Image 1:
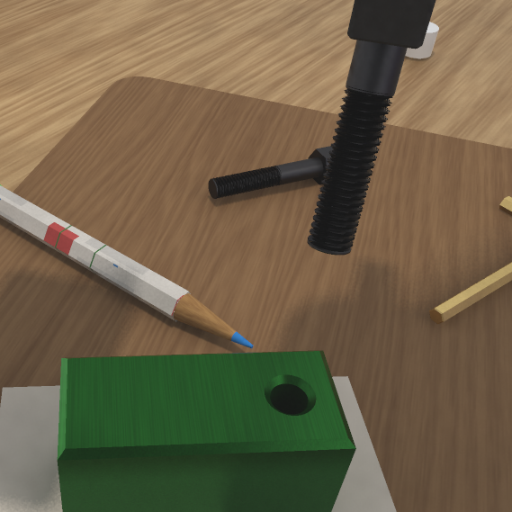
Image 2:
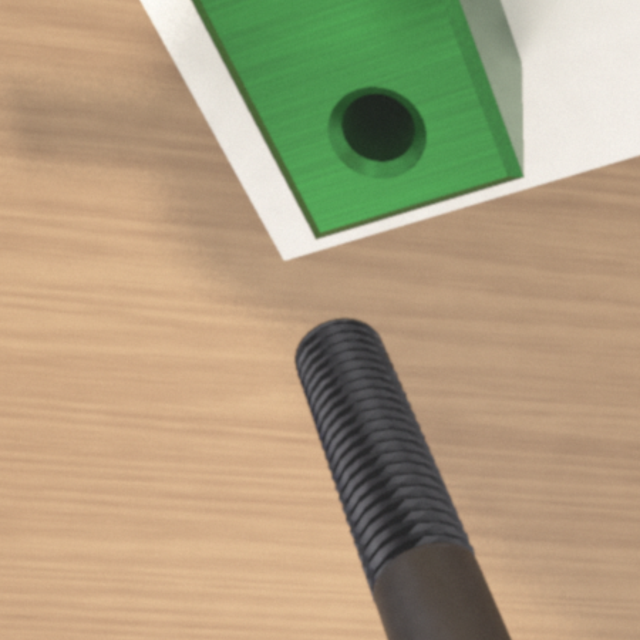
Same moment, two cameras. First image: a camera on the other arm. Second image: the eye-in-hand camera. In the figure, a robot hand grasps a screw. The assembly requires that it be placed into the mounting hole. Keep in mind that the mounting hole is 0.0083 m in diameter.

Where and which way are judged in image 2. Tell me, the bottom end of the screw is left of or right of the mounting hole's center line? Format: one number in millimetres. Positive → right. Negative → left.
0.1
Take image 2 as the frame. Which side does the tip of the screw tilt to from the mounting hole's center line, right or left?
left
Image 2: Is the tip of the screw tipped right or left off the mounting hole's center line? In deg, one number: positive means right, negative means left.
-19
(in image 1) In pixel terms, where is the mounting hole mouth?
(290,394)
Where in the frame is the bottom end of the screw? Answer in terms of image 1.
(328,247)
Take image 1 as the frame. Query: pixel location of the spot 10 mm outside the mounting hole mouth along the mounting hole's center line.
(298,364)
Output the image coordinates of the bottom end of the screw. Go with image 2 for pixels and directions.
(338,353)
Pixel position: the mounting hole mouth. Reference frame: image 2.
(377,134)
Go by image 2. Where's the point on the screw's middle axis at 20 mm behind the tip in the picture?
(399,511)
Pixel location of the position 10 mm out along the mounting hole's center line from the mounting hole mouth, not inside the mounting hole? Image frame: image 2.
(369,177)
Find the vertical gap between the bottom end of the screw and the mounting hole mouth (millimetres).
41.1
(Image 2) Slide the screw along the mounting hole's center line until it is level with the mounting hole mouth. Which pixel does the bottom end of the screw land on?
(378,134)
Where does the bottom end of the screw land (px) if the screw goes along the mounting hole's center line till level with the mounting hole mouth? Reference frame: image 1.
(290,394)
